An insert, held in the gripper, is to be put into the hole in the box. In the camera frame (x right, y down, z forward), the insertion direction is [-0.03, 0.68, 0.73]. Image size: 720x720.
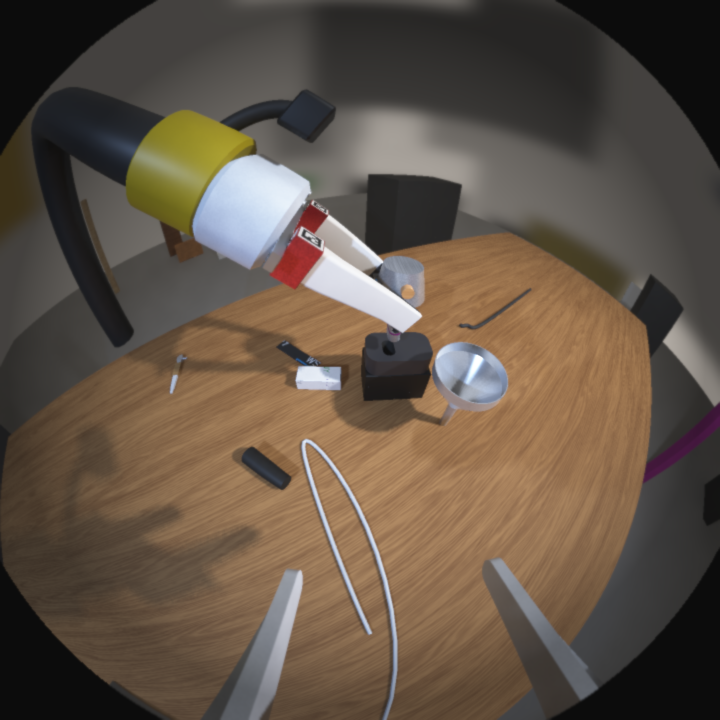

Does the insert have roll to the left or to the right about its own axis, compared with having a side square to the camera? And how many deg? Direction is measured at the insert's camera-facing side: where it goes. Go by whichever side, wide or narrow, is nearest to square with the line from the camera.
15.8° right
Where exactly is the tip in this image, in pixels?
(392, 335)
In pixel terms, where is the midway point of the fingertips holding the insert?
(404, 304)
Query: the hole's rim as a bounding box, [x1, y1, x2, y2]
[381, 340, 395, 355]
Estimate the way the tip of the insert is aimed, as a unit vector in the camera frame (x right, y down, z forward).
[-0.03, 0.68, 0.73]
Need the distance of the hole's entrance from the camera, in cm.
23.7 cm
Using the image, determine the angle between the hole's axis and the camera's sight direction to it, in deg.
46.2
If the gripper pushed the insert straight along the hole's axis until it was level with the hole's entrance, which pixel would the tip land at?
(390, 347)
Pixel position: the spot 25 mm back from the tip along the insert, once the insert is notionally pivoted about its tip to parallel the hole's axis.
(396, 312)
